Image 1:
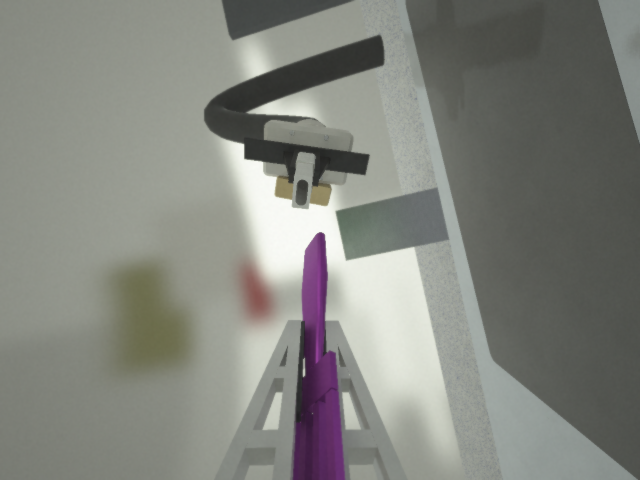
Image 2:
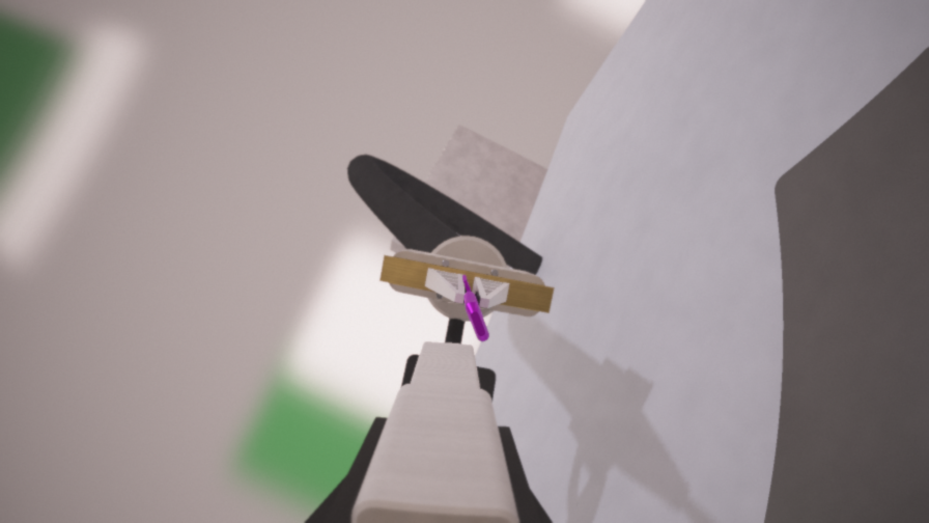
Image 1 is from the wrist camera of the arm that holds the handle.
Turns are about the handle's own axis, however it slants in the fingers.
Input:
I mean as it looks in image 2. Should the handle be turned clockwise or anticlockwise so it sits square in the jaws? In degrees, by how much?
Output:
Clockwise, 32°

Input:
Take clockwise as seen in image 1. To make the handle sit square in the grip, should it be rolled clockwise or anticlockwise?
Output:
Anticlockwise

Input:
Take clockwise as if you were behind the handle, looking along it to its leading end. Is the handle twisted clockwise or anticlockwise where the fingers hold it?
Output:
Clockwise
